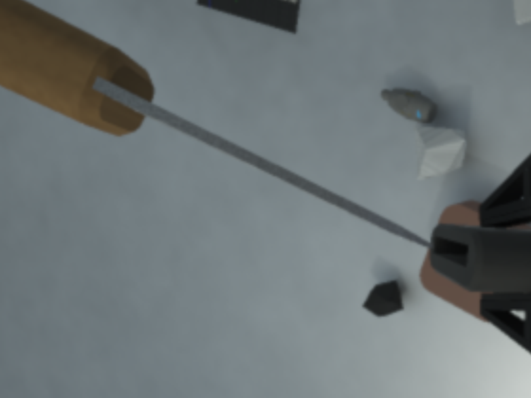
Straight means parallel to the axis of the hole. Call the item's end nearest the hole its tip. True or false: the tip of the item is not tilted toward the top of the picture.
True

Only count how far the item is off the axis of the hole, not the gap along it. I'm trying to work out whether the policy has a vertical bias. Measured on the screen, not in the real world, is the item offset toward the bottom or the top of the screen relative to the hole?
Top

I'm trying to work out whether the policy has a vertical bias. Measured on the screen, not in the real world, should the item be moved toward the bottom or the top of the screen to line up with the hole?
Bottom

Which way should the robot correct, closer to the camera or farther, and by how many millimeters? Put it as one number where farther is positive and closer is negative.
+9.4 mm

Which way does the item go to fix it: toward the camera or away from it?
Away from the camera, 9.4 mm.

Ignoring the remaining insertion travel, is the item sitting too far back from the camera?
No.
